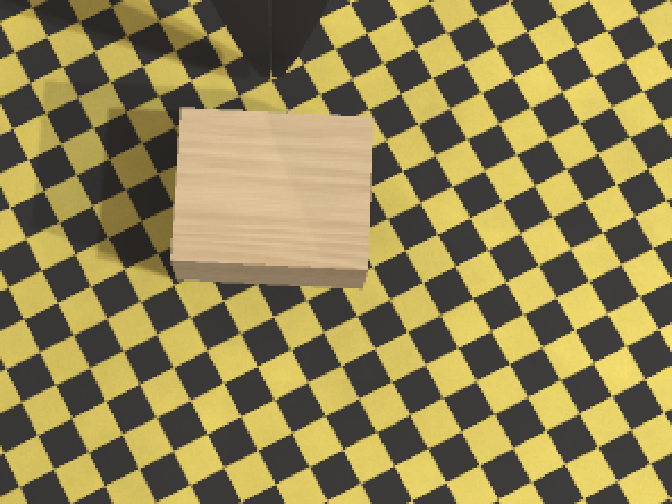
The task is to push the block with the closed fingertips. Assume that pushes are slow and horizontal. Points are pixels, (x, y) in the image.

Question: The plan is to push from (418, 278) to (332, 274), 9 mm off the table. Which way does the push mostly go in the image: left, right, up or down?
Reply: left

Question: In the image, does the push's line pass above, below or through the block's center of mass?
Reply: Below it

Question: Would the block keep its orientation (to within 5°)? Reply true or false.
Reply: false
